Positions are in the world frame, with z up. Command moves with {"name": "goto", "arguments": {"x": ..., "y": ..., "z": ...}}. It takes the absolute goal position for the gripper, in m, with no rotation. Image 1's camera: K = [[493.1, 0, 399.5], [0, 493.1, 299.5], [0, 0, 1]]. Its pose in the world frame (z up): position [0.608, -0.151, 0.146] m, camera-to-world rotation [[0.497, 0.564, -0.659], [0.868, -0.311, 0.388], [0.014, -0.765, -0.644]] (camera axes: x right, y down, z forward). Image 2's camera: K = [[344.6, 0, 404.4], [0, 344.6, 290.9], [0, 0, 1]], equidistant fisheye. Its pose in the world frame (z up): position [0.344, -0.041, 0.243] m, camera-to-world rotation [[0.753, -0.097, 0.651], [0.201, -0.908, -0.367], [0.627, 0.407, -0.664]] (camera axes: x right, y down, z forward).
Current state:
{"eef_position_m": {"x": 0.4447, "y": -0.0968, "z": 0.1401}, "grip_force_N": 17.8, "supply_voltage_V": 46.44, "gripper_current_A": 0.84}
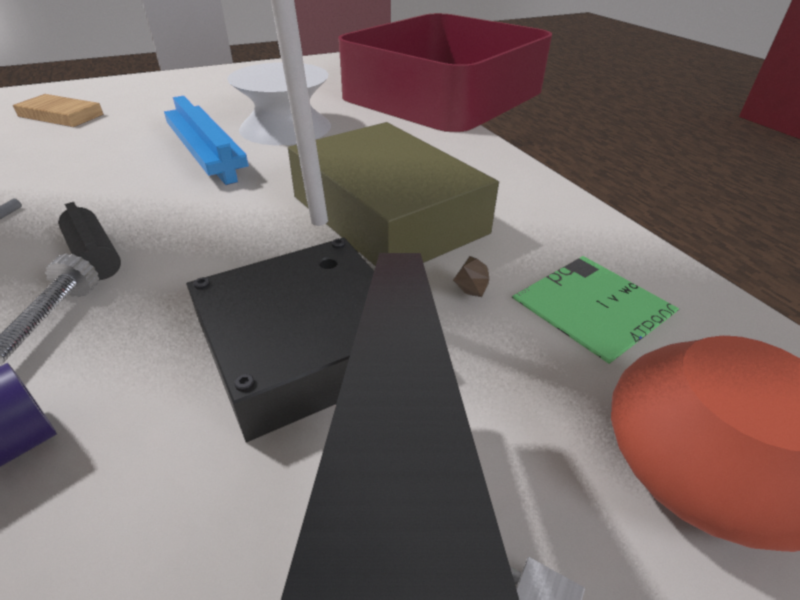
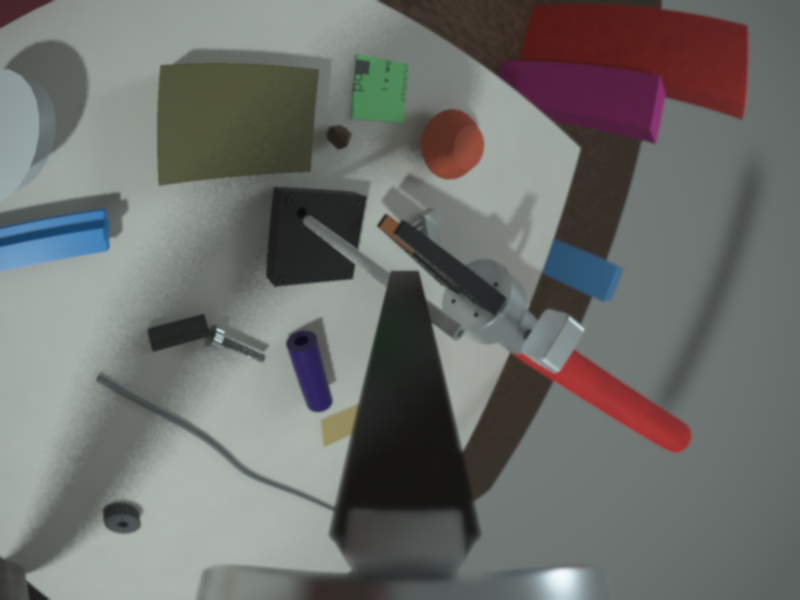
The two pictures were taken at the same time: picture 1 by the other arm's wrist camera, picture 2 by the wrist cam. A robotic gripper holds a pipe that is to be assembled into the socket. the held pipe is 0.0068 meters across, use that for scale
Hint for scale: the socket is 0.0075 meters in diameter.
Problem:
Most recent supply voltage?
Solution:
46.44 V
